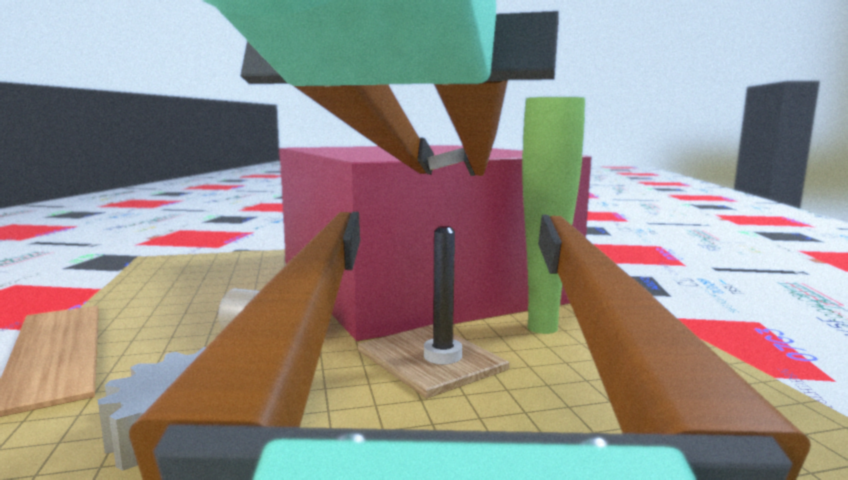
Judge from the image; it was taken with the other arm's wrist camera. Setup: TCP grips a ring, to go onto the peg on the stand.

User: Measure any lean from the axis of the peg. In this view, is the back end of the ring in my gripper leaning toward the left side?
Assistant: Yes

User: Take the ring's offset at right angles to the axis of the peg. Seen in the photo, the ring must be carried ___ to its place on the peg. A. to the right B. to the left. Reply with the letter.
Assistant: B

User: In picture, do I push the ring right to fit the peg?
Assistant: No

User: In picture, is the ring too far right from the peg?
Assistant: Yes

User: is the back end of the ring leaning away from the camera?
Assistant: yes

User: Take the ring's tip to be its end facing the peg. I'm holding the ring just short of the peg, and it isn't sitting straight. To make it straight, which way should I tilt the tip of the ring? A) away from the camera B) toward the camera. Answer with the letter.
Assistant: A
